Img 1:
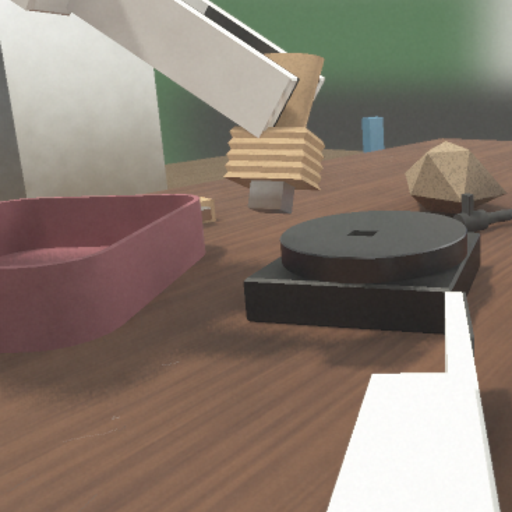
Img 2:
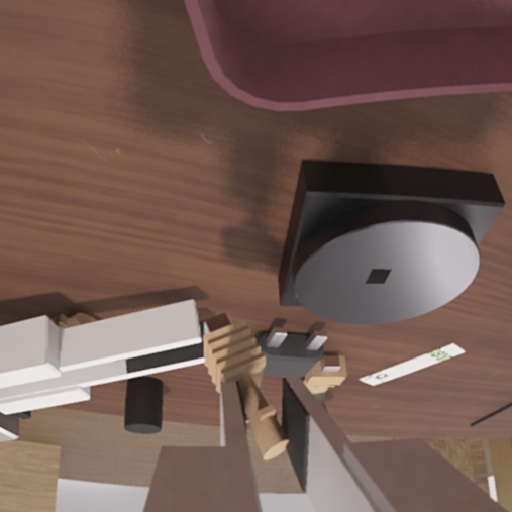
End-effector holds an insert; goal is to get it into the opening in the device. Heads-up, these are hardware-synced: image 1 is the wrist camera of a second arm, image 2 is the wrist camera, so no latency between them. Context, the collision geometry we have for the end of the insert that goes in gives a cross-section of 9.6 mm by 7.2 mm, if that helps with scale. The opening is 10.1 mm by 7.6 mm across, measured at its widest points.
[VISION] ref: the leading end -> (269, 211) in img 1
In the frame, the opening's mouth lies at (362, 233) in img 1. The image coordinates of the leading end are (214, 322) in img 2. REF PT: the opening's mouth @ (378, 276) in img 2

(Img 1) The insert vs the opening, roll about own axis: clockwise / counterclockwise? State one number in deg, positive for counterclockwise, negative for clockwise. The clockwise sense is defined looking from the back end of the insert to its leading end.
0.4
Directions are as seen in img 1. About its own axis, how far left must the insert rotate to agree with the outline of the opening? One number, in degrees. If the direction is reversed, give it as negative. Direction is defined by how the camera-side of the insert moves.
0.4
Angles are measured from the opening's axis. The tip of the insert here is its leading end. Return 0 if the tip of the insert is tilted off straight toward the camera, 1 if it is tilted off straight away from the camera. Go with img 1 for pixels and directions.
0
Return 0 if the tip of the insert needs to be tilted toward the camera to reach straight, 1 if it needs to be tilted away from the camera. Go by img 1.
1
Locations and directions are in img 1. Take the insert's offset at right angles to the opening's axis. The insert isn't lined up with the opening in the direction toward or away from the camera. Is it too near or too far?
Too near
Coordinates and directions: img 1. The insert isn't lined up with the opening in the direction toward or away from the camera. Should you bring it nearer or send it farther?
Farther
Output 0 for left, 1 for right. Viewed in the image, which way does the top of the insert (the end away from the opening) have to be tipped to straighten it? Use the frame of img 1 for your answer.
0
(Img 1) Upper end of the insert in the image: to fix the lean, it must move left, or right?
left
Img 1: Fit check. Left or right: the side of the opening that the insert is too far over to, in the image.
Left
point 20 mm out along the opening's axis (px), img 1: (360, 181)
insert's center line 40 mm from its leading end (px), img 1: (286, 75)
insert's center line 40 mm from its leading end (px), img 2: (269, 435)
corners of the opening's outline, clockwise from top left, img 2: (372, 268), (392, 269), (384, 283), (364, 283)
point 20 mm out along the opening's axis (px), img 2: (387, 325)
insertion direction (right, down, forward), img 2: [-0.01, -0.87, 0.49]
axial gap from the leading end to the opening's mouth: 22 mm
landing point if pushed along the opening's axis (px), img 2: (214, 265)
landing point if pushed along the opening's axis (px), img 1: (275, 285)
